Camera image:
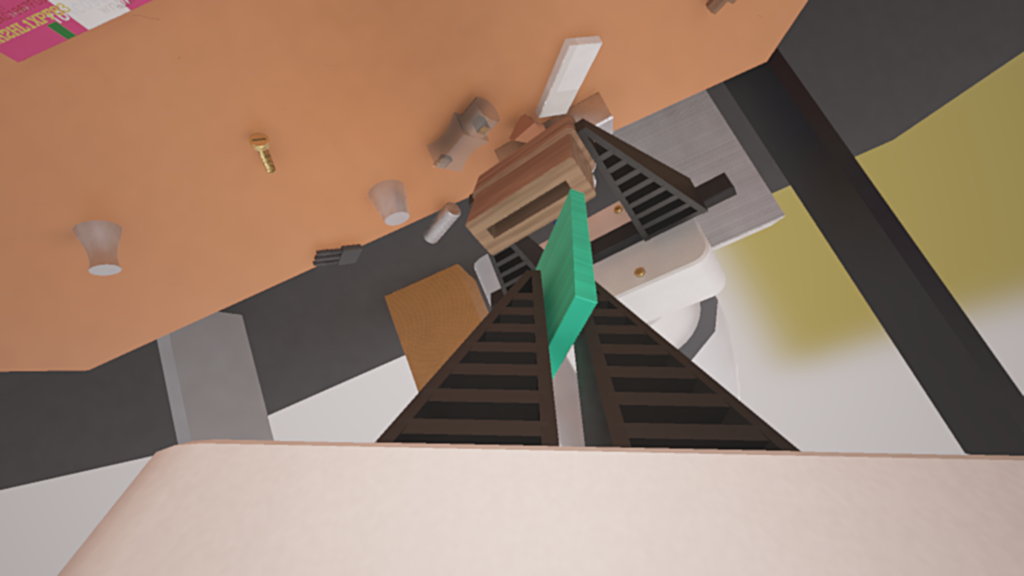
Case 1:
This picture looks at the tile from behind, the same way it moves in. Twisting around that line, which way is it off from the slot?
Counterclockwise.
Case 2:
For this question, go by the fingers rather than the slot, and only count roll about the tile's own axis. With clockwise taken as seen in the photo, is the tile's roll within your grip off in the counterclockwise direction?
No
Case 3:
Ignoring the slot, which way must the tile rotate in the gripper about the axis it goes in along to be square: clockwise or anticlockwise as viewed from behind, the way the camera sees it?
anticlockwise
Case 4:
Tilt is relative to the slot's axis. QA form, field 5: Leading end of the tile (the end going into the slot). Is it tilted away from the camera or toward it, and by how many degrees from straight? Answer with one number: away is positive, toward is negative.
4°
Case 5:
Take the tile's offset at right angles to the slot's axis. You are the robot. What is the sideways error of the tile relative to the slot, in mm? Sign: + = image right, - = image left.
+10.7 mm
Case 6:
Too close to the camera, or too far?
Too far.
